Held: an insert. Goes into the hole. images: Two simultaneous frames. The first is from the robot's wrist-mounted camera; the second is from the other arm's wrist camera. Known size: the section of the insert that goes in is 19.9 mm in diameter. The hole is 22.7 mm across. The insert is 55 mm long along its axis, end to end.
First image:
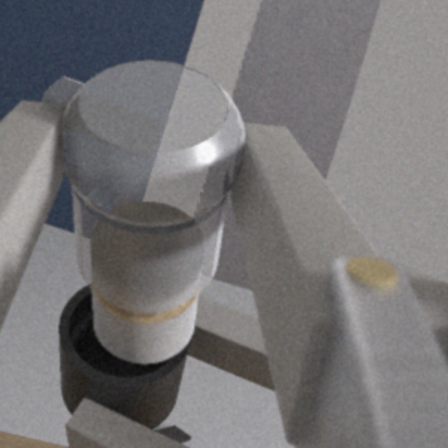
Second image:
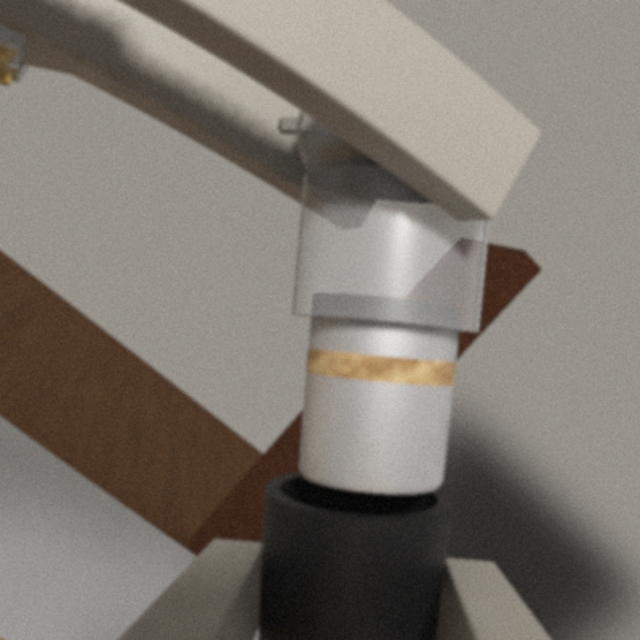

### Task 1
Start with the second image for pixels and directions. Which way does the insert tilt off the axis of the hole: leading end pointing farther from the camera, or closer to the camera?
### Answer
Closer
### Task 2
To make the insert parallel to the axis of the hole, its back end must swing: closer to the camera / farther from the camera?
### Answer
Closer
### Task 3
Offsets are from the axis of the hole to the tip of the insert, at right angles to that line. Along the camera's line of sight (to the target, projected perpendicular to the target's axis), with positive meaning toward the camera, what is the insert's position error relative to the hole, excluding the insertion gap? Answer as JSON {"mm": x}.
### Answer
{"mm": 3.3}
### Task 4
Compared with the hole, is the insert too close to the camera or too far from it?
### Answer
Too close
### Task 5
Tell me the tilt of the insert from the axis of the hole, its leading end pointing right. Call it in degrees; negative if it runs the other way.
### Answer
0
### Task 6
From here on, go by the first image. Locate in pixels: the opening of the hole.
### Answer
[125, 328]
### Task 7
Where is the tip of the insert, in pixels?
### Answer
[143, 323]
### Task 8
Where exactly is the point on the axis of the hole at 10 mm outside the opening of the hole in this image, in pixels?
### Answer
[127, 300]
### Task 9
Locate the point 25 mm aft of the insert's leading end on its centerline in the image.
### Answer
[147, 240]
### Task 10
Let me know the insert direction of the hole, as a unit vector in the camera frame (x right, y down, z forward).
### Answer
[-0.07, 0.75, 0.65]
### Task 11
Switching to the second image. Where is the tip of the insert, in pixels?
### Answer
[370, 478]
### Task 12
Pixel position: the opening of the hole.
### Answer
[359, 492]
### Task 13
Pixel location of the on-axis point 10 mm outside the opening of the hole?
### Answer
[365, 423]
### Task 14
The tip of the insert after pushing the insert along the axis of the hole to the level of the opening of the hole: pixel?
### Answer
[368, 499]
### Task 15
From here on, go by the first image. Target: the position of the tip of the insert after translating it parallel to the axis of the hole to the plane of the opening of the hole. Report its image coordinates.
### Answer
[142, 331]
